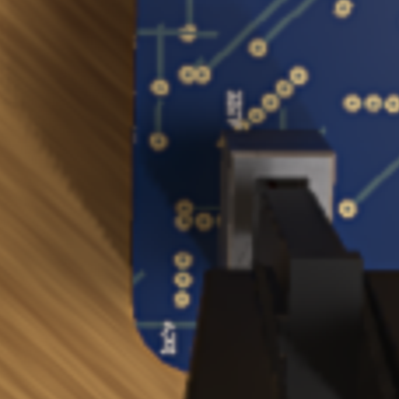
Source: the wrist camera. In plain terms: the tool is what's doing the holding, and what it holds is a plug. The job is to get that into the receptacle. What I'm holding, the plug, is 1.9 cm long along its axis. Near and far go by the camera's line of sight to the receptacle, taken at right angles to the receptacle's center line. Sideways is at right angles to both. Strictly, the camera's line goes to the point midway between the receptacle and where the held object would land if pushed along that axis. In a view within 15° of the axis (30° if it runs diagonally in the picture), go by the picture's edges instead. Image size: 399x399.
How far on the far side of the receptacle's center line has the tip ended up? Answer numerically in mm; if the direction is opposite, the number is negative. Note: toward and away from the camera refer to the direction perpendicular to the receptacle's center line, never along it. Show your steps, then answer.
Tip at (285, 245), receptacle at (280, 233)
Gap along the axis ≈ 3.2 mm
Pushed straight in, it lands at (280, 233)
Its miss has a component of 0.3 px to the near side
Scale that way ≈ 9.18 px/mm
Offset = 0.3 / 9.18 = 0.0 mm
So: 0.0
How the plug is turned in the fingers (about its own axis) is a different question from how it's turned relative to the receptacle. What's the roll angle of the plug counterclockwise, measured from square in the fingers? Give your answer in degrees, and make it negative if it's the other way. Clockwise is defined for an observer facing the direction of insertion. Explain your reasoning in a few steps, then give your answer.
Across its tip, its midline runs from (258, 245) to (312, 246)
Square in the fingers, that would run from (258, 245) to (312, 246)
So it's rolled about 0°
So: 0
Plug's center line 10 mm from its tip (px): (303, 289)
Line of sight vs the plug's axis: 25 degrees
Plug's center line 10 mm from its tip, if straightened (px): (303, 289)
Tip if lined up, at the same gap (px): (285, 246)
